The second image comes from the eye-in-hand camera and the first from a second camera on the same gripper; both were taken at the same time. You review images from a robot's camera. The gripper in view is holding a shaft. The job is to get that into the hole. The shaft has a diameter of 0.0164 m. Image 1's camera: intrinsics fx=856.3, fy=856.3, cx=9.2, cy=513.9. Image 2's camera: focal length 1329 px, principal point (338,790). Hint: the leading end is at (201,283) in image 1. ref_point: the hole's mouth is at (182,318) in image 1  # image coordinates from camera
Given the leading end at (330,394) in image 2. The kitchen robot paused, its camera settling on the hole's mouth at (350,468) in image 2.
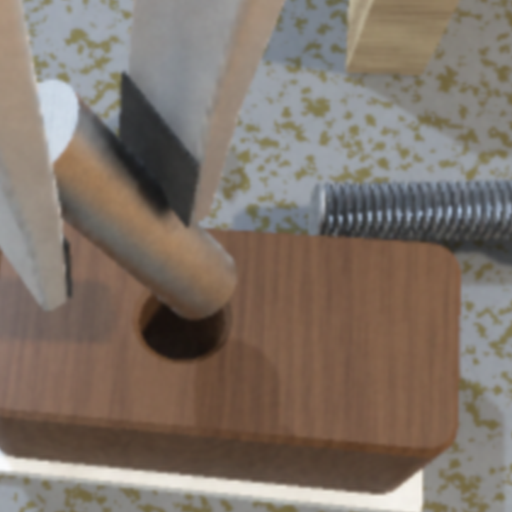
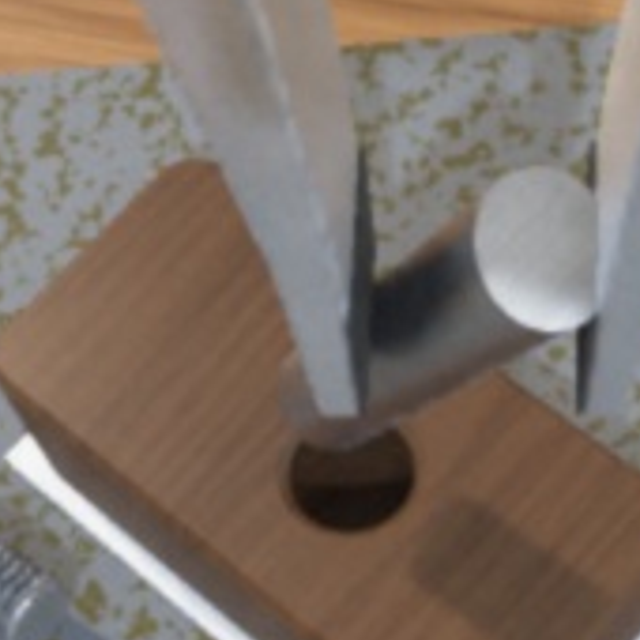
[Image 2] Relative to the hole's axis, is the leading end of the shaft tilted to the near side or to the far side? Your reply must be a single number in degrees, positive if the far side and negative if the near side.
22
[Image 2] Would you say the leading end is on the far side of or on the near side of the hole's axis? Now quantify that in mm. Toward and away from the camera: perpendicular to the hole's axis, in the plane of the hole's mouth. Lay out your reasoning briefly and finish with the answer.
Image 2: leading end at (330,394), hole at (350,468)
Image 1: leading end at (201,283), hole at (182,318)
Let g be the gap along the axis, d the offset away from image 2's camera, and s the offset to the right in image 2
s ≈ -0.9 mm
In image 2 it looks 10.9 mm out along the axis: 0.47 g + 0.88 d = 10.9
In image 1 it looks 8.1 mm out along the axis: 0.46 g - 0.48 d - 0.75 s = 8.1
Solving: g = 18.7 mm, d = 2.4 mm
=> far side, 2.4 mm
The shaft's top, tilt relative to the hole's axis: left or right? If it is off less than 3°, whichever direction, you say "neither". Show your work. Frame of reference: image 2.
Leading end at (330,394)
50 mm back along its center line: (482,292)
If it were straight, that would be at (284,157)
The difference has a component of 170.6 px right
At about 8.98 px/mm, that's 170.6 / 8.98 = 19.0 mm
Its top leans asin(19.0 / 50) = 22° that way, so its leading end points left
=> right
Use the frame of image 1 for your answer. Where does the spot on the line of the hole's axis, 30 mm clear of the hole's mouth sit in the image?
(196,252)
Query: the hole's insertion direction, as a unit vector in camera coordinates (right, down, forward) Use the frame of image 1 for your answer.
[0.10, 0.24, 0.97]
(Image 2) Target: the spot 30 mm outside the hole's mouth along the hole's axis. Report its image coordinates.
(331,365)
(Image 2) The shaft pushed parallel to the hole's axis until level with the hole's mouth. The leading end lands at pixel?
(342,455)
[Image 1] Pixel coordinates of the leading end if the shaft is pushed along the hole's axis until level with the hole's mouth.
(192,322)
